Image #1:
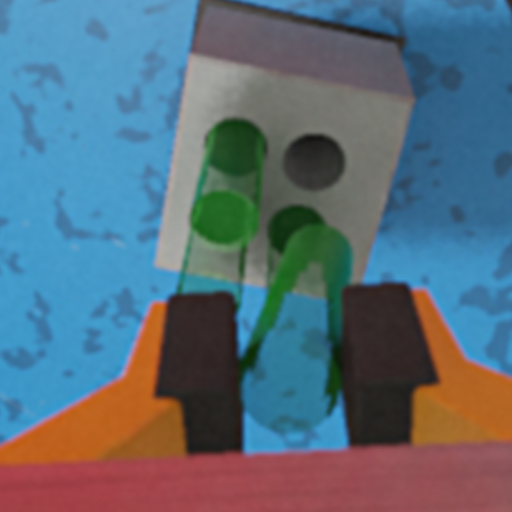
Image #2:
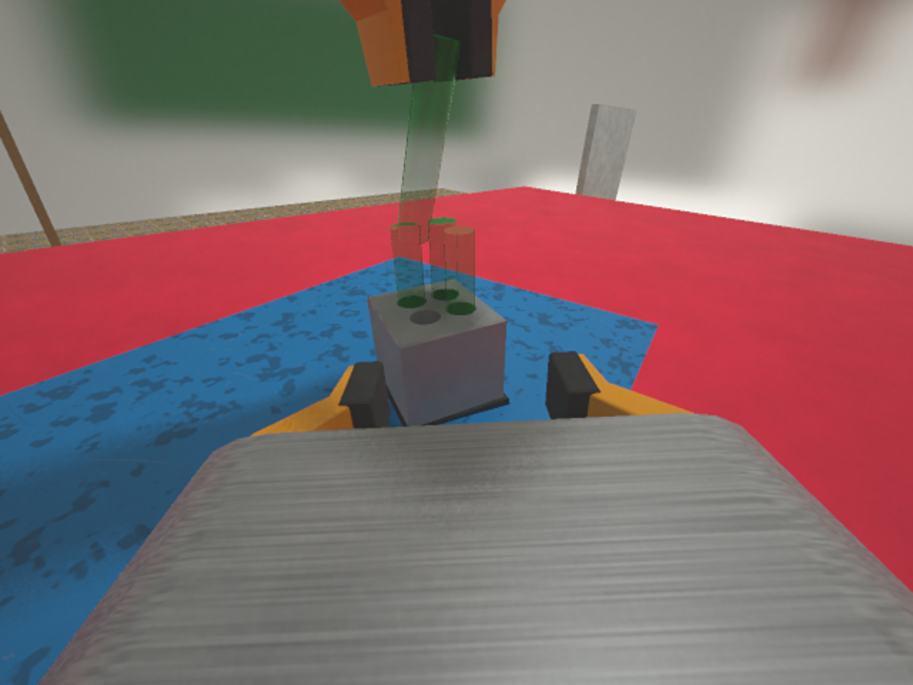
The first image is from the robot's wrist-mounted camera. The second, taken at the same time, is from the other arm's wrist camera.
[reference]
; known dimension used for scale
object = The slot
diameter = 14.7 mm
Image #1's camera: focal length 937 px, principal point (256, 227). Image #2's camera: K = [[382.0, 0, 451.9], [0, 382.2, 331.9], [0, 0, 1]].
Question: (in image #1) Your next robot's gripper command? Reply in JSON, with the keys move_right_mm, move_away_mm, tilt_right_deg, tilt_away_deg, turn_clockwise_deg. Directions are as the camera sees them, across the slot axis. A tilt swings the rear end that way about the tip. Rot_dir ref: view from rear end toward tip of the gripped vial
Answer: {"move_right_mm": -0.3, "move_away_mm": -4.7, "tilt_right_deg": 4, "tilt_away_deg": 15, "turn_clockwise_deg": 0}
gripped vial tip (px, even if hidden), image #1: (319, 256)
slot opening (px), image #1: (314, 162)
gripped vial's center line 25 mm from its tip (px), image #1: (310, 290)
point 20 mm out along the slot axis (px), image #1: (315, 199)
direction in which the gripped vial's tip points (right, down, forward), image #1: [0.12, -0.21, 0.97]
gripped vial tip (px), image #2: (412, 237)
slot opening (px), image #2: (425, 317)
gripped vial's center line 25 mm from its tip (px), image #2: (420, 178)
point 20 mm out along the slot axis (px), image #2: (422, 276)
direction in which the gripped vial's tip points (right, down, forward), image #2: [-0.19, 0.76, 0.63]
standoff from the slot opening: 37 mm
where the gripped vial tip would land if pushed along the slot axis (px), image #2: (418, 313)
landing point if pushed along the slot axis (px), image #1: (316, 181)
